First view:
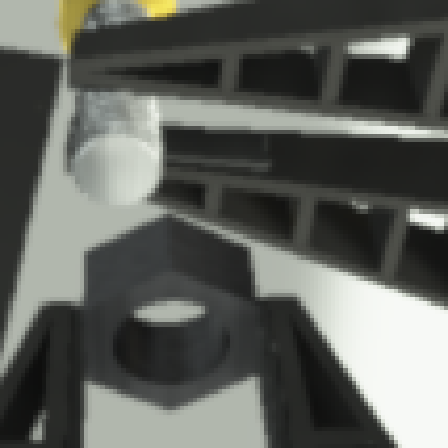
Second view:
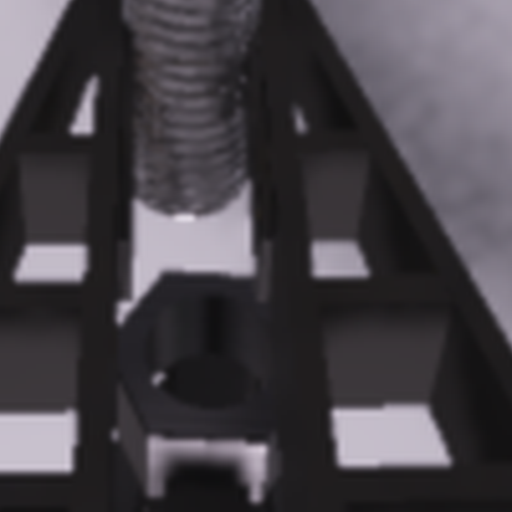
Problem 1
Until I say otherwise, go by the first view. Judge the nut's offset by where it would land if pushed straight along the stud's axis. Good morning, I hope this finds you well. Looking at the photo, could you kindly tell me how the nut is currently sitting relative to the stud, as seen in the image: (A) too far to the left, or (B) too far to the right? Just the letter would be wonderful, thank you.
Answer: B
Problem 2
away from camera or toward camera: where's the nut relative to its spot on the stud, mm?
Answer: away from camera, 2.7 mm
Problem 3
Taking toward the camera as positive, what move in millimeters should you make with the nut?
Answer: 2.7 mm
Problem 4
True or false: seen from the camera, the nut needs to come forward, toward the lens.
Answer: True
